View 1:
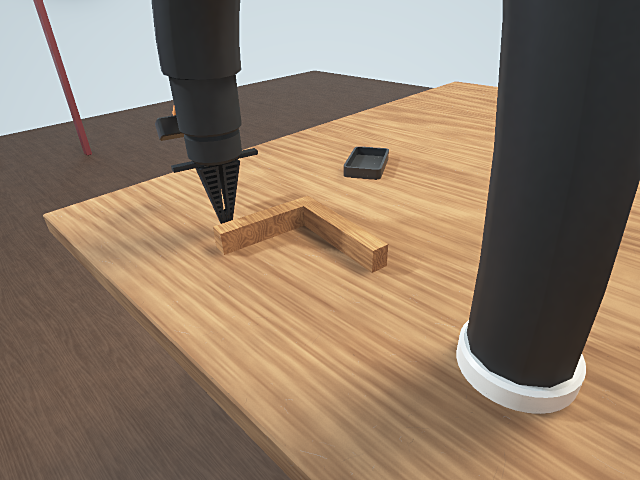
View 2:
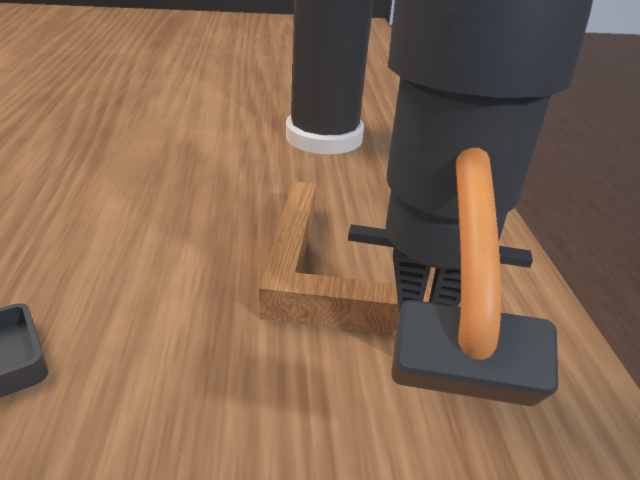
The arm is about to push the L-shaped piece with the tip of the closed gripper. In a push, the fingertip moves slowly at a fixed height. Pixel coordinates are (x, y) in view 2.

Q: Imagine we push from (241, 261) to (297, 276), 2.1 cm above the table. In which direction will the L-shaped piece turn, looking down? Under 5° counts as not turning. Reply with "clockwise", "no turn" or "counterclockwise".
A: counterclockwise
